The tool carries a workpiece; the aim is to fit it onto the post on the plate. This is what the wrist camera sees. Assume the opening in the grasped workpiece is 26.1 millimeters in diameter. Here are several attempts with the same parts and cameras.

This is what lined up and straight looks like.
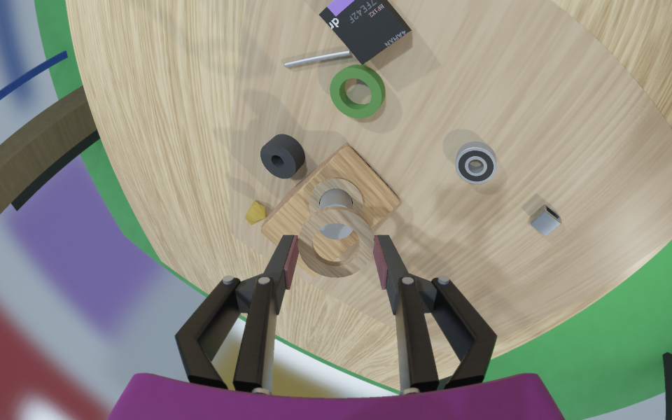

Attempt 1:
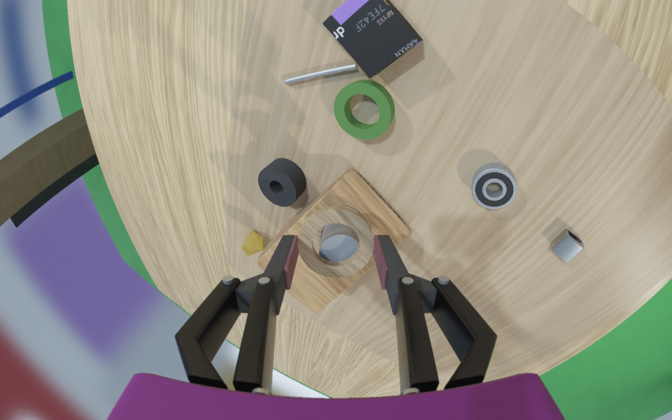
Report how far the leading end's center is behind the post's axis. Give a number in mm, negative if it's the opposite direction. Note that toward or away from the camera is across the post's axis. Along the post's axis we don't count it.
-9.2

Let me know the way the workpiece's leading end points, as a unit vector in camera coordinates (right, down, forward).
[0.00, -0.33, 0.94]

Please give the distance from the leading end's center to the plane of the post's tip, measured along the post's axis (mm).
2.4

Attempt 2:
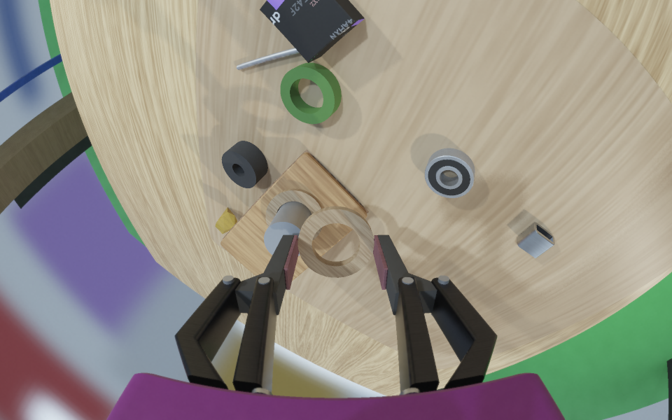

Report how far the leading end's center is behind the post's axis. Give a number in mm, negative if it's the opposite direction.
-10.7

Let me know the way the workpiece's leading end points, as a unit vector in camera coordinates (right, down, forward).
[0.00, -0.33, 0.94]

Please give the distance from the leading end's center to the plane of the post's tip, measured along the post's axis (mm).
4.9
